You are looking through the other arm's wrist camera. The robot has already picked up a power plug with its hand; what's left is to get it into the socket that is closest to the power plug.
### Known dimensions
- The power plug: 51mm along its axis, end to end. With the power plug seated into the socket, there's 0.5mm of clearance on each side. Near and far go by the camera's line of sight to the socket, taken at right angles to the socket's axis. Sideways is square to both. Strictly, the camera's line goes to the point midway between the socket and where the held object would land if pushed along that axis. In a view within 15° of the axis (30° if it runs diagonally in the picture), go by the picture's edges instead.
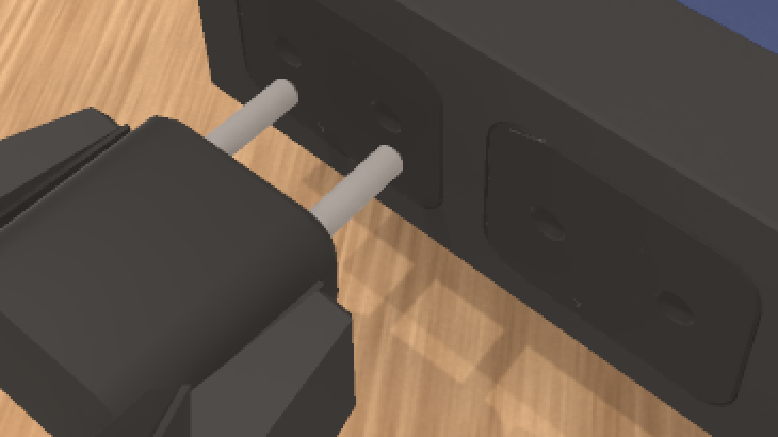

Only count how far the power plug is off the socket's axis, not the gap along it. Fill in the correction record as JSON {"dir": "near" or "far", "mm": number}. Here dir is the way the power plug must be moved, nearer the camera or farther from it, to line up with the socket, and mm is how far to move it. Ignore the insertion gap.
{"dir": "far", "mm": 3.4}
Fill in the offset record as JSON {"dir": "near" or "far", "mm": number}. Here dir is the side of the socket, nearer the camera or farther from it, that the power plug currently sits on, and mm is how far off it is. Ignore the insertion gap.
{"dir": "near", "mm": 3.4}
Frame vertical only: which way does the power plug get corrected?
Toward the top
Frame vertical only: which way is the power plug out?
Toward the bottom
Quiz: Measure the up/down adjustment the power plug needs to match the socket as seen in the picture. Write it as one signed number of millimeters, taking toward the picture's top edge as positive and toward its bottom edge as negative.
+4.4 mm
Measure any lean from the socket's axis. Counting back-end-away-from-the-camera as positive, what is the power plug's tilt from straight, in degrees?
-3 degrees
